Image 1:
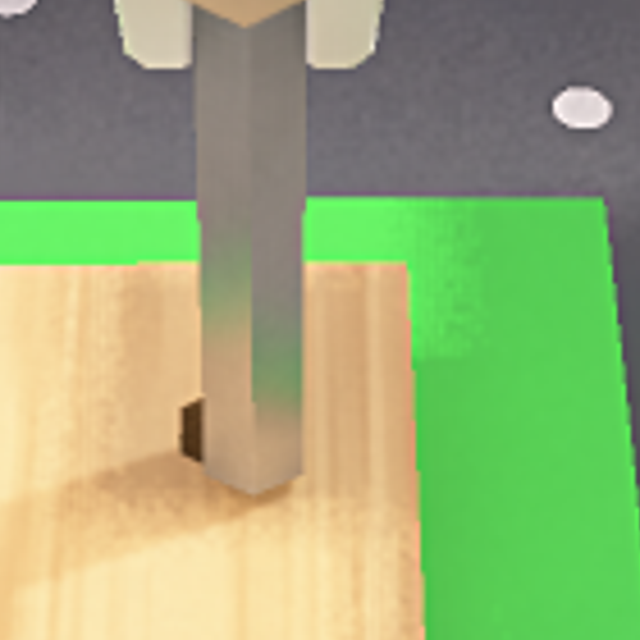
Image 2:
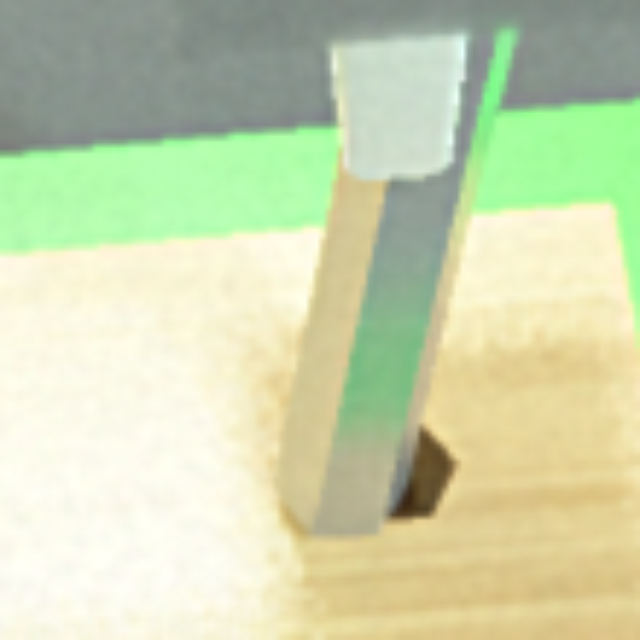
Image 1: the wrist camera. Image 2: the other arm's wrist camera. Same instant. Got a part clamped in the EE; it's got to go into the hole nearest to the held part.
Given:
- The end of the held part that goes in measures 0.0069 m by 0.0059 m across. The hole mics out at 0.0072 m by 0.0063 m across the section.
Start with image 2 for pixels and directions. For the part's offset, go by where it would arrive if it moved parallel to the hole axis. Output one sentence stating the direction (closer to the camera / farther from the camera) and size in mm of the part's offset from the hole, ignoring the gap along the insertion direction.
The part is 1.7 mm closer to the camera.

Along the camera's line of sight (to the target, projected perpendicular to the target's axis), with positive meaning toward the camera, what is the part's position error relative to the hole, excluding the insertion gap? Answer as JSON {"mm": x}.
{"mm": 1.7}

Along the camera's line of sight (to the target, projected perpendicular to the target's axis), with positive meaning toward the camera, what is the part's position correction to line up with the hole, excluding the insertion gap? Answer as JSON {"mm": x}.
{"mm": -1.7}

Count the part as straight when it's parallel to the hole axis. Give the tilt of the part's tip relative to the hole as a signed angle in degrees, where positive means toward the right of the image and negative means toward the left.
-8°

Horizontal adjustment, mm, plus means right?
2.6 mm

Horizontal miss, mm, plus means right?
-2.6 mm

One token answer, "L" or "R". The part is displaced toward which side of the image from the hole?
L
